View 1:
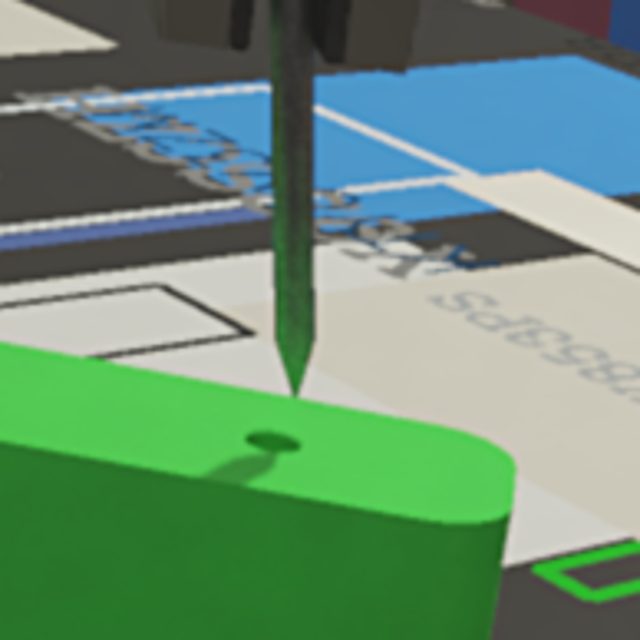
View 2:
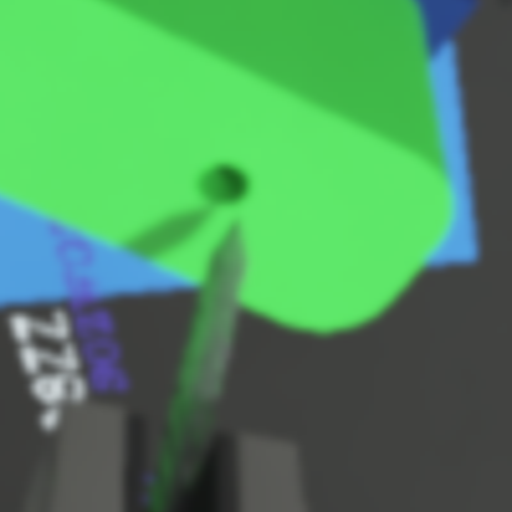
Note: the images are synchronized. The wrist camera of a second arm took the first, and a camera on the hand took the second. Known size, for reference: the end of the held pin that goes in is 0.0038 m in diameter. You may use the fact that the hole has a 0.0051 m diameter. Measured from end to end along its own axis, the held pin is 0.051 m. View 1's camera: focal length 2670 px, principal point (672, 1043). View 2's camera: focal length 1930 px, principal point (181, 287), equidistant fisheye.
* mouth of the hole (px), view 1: (272, 441)
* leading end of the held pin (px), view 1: (295, 397)
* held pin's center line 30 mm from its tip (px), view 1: (292, 68)
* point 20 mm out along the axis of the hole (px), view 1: (300, 223)
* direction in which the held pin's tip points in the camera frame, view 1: [-0.08, 0.75, 0.66]
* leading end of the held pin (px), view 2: (238, 220)
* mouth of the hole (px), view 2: (223, 186)
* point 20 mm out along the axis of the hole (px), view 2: (226, 323)
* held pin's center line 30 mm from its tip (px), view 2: (180, 457)
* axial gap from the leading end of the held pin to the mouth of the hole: 4.4 mm
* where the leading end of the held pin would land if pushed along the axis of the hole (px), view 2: (237, 191)
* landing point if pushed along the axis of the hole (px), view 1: (289, 443)
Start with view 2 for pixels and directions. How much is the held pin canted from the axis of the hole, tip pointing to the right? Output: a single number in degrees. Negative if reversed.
10.6
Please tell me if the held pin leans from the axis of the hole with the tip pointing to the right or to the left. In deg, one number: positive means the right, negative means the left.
10.6
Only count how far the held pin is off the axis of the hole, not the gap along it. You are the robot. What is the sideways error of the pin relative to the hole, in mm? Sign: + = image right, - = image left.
+1.4 mm
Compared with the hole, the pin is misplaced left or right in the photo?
Right
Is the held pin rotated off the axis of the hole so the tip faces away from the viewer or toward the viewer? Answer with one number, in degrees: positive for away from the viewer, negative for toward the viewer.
-4.0
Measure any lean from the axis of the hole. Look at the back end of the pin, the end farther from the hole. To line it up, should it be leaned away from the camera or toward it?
Toward it
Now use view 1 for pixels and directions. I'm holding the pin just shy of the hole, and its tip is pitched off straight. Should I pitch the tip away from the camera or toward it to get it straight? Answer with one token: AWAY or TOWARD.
TOWARD
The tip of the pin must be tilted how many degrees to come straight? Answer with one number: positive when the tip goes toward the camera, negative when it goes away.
+8.7°
